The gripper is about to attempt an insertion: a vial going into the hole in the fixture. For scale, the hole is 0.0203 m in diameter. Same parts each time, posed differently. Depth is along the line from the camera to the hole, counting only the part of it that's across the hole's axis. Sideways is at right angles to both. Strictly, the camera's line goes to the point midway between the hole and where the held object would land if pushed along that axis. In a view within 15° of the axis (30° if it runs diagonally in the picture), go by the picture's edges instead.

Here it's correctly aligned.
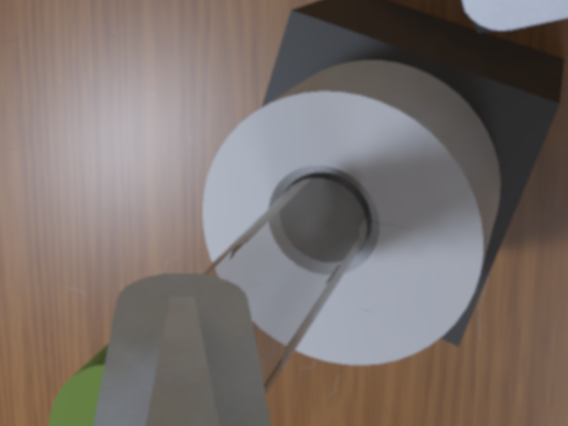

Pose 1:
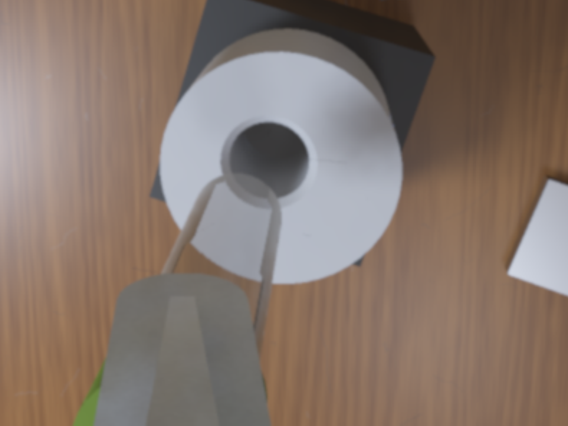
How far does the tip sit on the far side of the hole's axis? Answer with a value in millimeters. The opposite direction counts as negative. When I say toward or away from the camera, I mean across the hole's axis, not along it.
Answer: 4.0

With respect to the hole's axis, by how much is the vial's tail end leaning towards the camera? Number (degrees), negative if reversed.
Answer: 0

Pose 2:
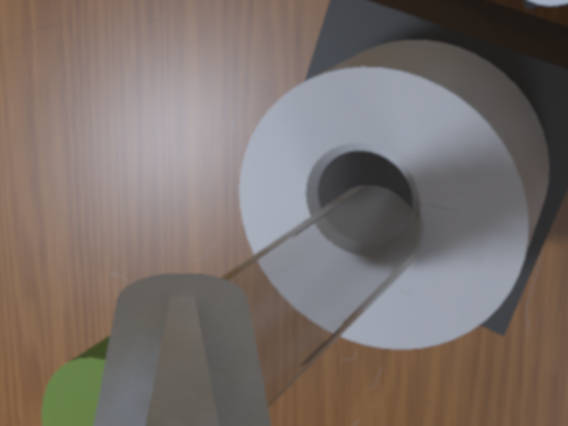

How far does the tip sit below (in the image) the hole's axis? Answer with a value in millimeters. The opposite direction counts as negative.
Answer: 5.4

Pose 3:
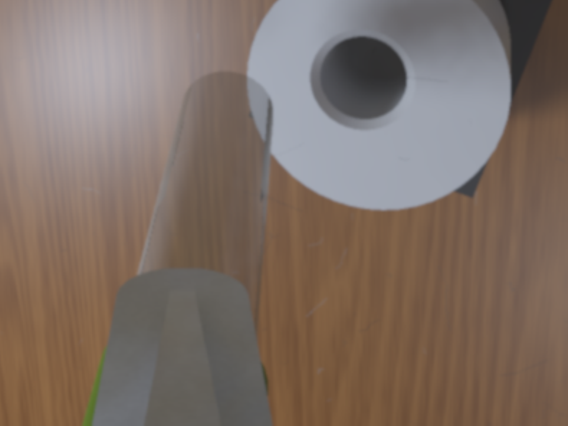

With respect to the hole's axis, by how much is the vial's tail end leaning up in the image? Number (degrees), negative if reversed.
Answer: -12

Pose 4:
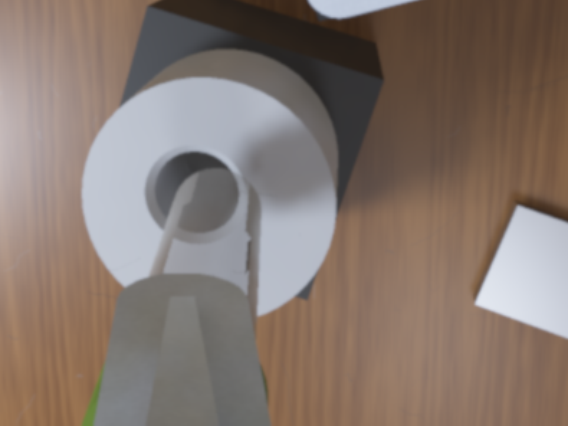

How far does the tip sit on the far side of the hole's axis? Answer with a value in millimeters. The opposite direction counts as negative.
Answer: -4.1

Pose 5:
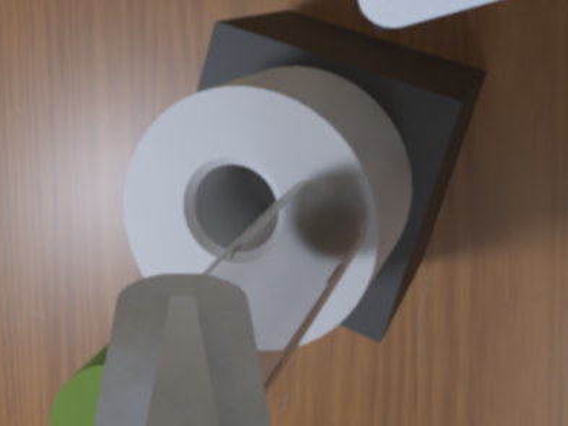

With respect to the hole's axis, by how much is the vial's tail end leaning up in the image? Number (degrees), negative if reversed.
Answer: -3

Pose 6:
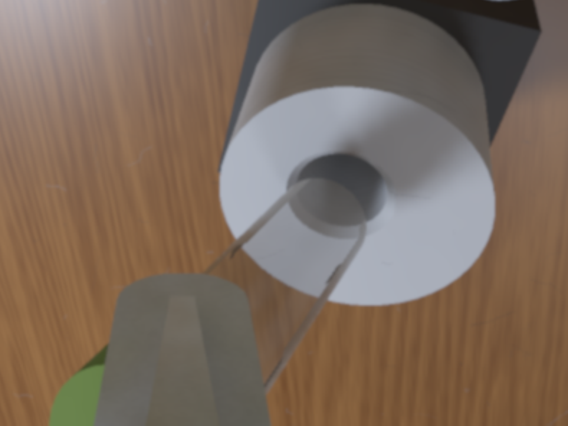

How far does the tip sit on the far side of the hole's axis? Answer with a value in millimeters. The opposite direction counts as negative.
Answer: -0.9

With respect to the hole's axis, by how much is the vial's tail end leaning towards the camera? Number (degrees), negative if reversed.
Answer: 18

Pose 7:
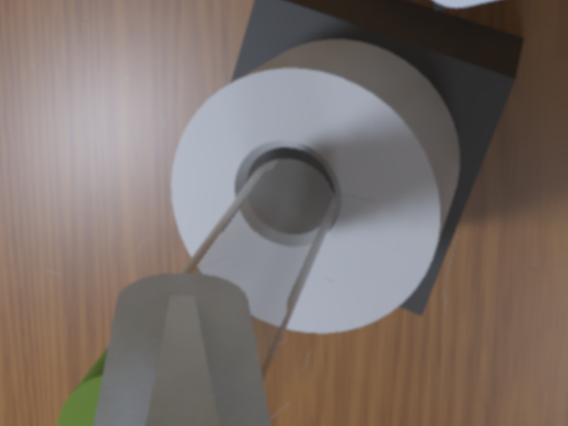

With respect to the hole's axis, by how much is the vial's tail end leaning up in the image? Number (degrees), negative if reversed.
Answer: -2
